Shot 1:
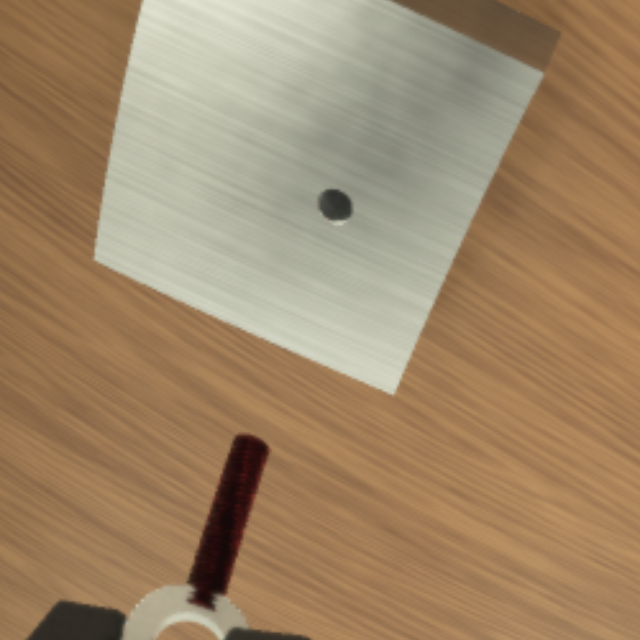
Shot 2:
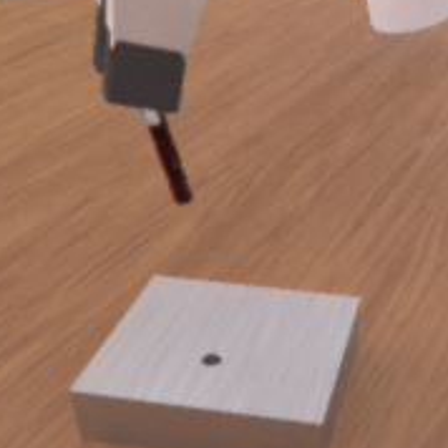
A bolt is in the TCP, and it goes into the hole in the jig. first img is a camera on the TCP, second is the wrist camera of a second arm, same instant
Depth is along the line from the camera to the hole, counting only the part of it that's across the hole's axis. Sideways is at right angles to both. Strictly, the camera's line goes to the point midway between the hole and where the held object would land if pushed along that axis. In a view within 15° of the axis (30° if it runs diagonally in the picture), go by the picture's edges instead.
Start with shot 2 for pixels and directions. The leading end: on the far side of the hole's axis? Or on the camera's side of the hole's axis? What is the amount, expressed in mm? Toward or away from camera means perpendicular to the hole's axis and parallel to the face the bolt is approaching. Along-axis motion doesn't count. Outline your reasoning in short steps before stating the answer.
Shot 2: leading end at [184, 200], hole at [211, 359]
Shot 1: leading end at [252, 444], hole at [334, 206]
Let g be the gap along the axis, d the offset away from shot 2's camera, and s the offset to the right in shot 2
s ≈ -2.6 mm
In shot 2 it looks 39.1 mm out along the axis: 0.81 g + 0.59 d = 39.1
In shot 1 it looks 5.9 mm across the axis (right is positive): -0.85 d - 0.53 s = 5.9
Solving: g = 52.1 mm, d = -5.3 mm
Final answer: 5.3 mm to the camera's side
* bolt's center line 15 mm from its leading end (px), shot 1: [217, 551]
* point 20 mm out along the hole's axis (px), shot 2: [205, 300]
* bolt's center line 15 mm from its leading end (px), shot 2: [163, 142]
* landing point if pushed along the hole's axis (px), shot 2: [203, 370]
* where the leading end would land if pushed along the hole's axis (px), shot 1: [365, 223]
